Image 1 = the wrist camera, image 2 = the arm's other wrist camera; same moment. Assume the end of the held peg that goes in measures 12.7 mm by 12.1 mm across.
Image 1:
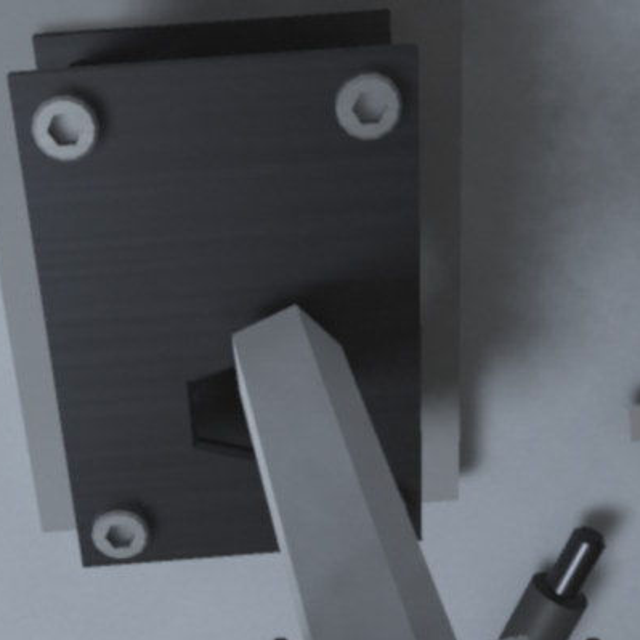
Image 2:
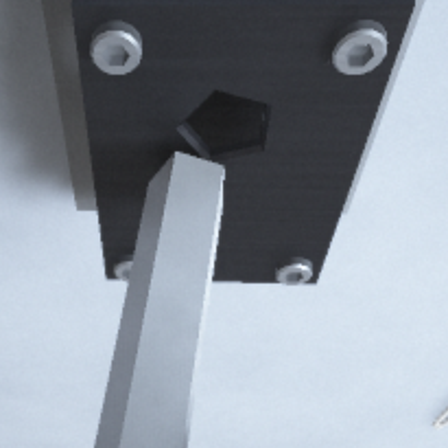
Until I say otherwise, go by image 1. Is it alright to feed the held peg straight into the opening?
No. Tilt the held peg's back end 6° left and 8° towards the camera, pivoting on its tip. Twist it 4° clockwise, as seen from its back end. Move the held peg 0.5 cm left and 0.8 cm away from the camera. Then push it straight in.
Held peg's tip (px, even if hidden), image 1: (282, 354)
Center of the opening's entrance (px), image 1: (242, 411)
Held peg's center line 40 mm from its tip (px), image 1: (356, 587)
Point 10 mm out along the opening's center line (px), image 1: (244, 451)
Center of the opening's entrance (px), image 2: (226, 128)
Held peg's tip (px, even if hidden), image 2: (189, 182)
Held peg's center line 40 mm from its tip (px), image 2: (153, 390)
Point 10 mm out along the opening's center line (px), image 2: (225, 183)
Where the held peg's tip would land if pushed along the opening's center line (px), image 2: (190, 167)
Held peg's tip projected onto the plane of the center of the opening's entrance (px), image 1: (281, 343)
